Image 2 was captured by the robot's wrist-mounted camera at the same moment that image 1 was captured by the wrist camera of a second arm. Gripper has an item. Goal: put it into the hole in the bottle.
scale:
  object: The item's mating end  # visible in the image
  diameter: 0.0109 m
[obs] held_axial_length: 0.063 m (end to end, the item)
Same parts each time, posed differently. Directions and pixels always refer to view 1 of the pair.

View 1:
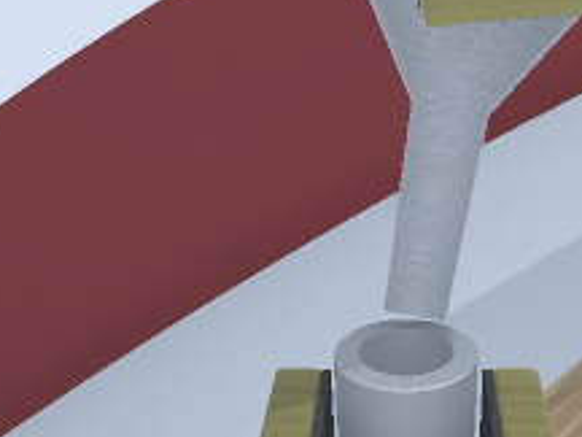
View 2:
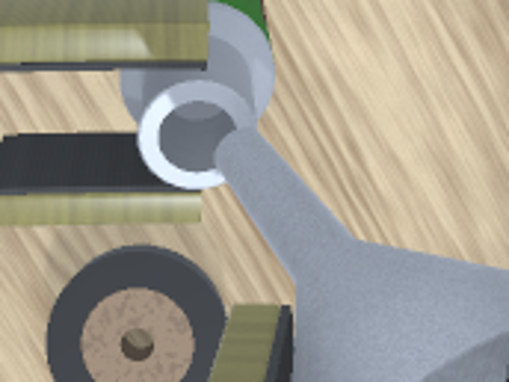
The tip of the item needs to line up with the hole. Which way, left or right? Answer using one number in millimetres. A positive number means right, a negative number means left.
-1.2
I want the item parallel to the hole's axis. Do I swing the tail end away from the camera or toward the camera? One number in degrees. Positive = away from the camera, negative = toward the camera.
-24
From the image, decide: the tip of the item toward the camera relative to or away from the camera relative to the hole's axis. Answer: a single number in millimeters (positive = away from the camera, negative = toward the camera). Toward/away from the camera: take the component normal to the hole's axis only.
6.6
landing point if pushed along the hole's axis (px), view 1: (414, 328)

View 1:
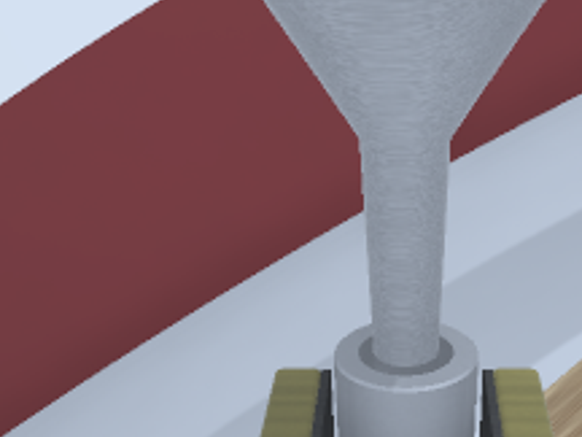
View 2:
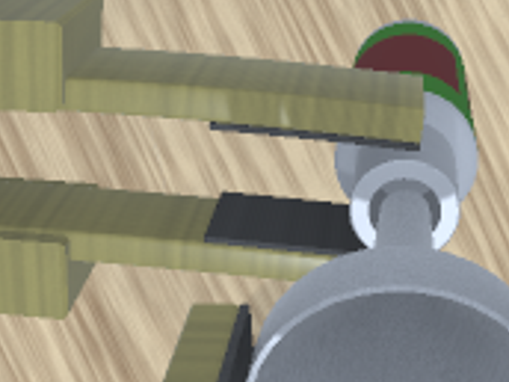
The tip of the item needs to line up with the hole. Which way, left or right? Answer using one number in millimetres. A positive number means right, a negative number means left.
0.0
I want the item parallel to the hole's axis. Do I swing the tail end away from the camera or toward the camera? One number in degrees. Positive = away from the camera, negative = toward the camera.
0
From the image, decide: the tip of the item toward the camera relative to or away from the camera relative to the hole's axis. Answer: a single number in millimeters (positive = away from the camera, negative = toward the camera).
0.0
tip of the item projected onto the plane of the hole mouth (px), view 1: (406, 351)

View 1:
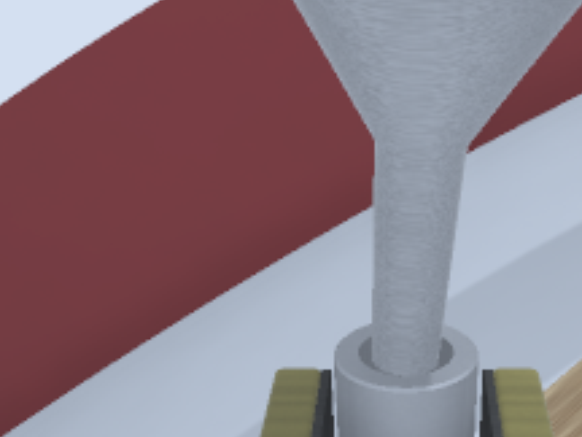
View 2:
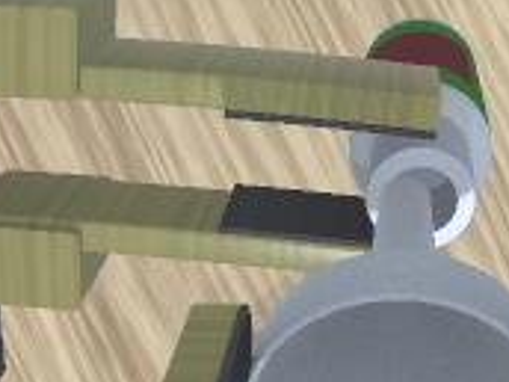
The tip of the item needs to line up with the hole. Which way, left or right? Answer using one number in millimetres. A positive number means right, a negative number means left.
0.1
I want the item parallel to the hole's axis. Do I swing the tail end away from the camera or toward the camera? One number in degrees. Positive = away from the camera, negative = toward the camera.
0
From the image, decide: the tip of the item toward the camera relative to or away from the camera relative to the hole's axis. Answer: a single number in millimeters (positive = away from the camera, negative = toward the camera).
-2.9
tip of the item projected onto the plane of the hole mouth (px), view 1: (405, 361)

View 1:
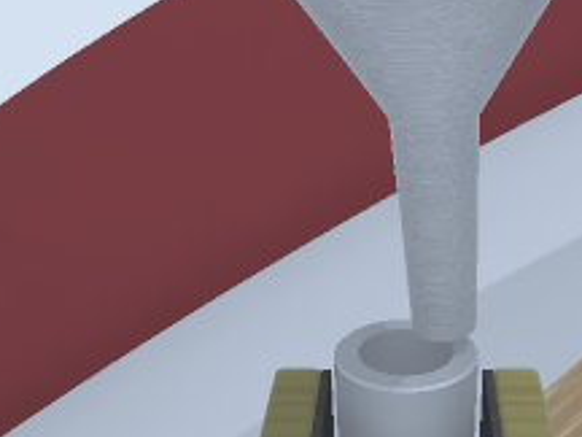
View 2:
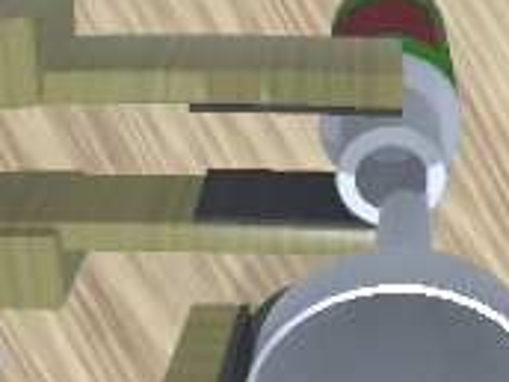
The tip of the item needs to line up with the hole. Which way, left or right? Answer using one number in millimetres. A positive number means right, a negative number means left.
-5.1
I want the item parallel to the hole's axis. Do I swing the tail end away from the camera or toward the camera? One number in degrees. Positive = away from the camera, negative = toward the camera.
2
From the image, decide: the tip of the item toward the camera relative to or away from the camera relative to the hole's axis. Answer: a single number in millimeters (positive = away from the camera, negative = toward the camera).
2.8
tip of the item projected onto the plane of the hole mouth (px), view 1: (443, 341)

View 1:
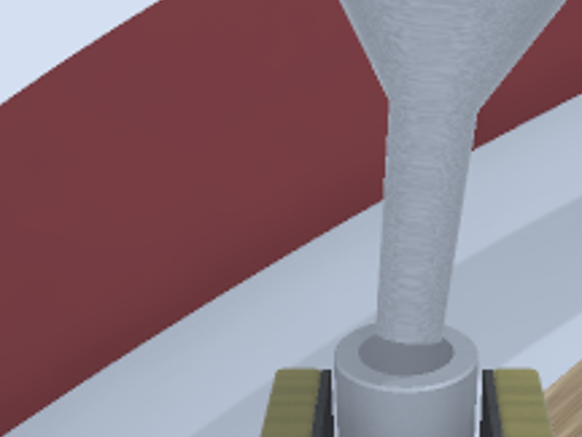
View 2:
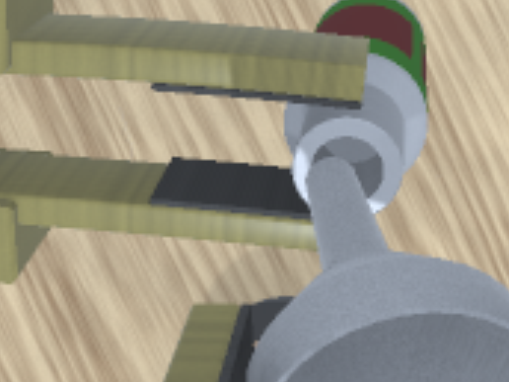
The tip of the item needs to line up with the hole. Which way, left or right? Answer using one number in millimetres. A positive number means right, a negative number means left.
-0.4
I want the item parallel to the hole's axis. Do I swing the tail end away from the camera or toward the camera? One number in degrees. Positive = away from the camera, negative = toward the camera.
-14
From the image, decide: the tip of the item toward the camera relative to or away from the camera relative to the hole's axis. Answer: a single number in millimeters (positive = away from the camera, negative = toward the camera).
-2.6
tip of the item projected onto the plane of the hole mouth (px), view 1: (408, 360)
